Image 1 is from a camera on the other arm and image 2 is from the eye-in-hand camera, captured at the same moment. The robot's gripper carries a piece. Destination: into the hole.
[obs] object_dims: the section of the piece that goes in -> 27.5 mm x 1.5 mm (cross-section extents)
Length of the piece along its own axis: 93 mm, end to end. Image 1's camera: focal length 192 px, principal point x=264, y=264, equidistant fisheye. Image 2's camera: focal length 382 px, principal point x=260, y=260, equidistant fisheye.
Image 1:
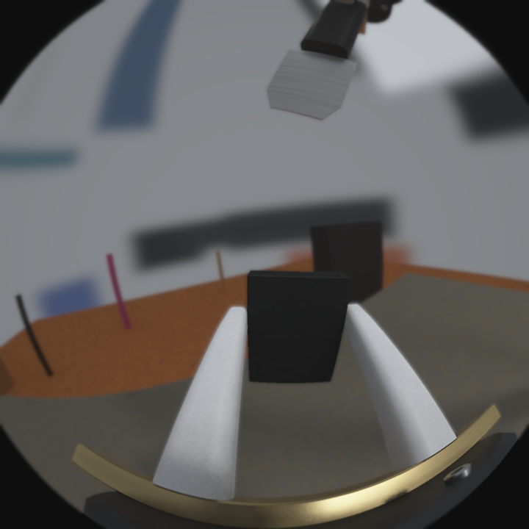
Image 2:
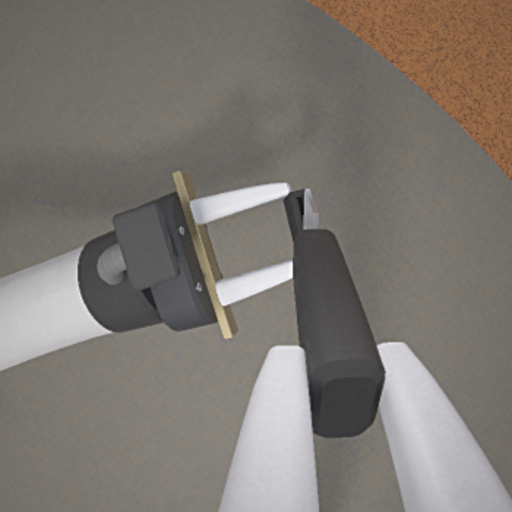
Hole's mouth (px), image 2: x=306, y=223
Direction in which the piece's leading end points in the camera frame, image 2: [0.03, -0.44, 0.90]
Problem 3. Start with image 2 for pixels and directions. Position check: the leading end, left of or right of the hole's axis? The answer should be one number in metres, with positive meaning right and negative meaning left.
-0.008
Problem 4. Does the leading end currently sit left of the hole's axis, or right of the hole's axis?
Left
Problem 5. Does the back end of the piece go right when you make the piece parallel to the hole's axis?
Yes
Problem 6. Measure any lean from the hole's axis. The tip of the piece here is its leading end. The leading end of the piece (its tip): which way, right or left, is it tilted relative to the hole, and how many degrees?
Right, 2°
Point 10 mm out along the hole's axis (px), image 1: x=300, y=245
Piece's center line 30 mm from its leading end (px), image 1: x=319, y=60
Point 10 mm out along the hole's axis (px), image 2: x=308, y=222
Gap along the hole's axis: 0.056 m
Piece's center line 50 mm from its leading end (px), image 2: x=319, y=282
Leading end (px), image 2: x=304, y=217
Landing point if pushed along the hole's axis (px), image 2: x=291, y=221
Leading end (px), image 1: x=295, y=112
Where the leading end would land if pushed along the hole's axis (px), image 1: x=293, y=279
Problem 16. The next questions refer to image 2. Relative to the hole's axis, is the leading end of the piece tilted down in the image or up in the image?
Up
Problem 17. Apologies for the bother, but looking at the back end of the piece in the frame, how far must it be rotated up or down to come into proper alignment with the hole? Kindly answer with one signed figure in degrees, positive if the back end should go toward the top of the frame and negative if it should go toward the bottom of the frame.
+22°
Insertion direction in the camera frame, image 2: [-0.01, -0.08, 1.00]
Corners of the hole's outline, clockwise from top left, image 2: x=297, y=197, x=302, y=196, x=314, y=249, x=309, y=250
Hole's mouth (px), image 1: x=299, y=274
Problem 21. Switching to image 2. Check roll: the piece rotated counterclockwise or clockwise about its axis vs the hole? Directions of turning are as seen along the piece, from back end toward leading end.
Clockwise
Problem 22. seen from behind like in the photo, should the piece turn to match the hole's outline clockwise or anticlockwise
anticlockwise
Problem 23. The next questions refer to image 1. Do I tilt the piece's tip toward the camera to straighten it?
Yes.
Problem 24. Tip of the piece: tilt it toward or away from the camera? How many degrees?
Toward, 5°
